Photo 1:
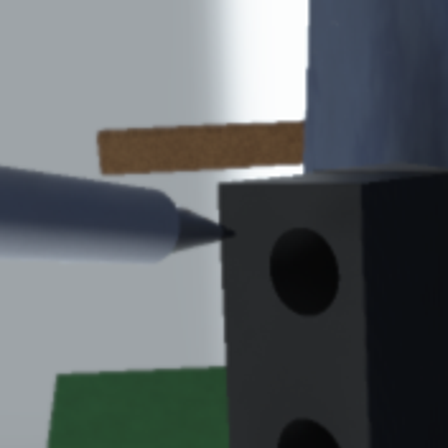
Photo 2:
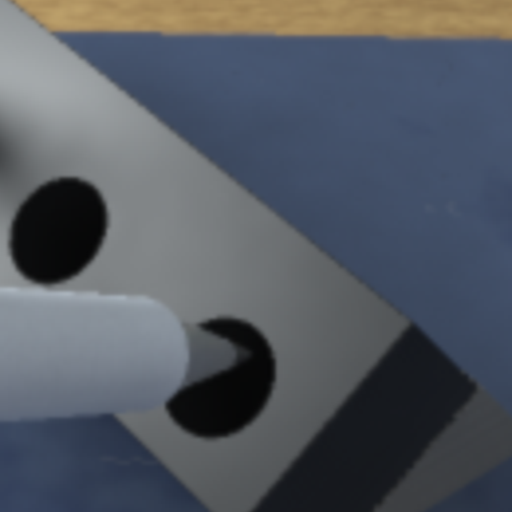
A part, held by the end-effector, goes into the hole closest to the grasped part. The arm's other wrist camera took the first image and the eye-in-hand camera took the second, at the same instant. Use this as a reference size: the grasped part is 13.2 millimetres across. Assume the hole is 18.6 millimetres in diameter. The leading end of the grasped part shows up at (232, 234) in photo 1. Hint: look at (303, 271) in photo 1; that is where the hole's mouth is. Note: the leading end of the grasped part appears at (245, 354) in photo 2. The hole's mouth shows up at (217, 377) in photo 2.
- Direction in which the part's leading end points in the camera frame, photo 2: [0.44, 0.00, 0.90]
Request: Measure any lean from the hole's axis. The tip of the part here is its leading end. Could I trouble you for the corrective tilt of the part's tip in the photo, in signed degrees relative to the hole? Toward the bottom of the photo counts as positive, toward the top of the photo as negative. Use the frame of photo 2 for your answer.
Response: +16°
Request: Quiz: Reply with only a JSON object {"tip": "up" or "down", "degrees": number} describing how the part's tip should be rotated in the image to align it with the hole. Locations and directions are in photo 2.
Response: {"tip": "down", "degrees": 16}
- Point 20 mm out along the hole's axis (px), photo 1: (236, 286)
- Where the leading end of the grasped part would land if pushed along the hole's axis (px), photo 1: (278, 226)
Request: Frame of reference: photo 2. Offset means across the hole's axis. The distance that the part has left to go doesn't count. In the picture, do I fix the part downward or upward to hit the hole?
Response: Fix it upward in the picture.
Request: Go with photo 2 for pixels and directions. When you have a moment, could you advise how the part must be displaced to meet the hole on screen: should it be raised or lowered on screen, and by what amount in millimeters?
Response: Raised, 2.1 mm
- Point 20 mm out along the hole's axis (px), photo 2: (154, 337)
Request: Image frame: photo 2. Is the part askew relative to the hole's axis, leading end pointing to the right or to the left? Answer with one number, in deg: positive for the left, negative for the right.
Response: -3
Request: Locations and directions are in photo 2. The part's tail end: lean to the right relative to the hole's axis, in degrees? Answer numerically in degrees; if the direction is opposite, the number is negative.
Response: -3
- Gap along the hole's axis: 14.0 mm
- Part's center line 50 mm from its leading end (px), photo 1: (69, 219)
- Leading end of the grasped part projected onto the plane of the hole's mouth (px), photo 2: (285, 381)
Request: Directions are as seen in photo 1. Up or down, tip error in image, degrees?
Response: Down 7°
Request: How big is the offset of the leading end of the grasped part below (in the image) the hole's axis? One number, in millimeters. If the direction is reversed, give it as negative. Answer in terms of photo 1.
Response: -10.1
